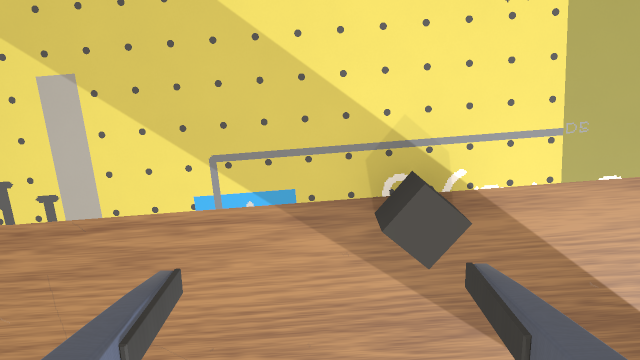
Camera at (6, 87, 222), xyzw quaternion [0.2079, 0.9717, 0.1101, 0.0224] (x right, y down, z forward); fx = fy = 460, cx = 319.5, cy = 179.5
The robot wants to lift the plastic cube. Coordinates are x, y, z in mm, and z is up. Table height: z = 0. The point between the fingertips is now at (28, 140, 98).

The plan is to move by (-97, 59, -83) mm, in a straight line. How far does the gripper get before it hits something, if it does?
About 120 mm

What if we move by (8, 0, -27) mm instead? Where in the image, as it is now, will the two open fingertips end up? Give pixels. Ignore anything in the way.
(184, 255) and (420, 250)

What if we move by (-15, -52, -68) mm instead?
(202, 86) and (402, 82)

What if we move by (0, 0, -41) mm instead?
(213, 232) and (431, 228)

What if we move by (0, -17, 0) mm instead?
(153, 228) and (443, 222)

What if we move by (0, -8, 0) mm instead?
(168, 255) and (454, 249)

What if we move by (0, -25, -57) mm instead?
(194, 165) and (399, 160)
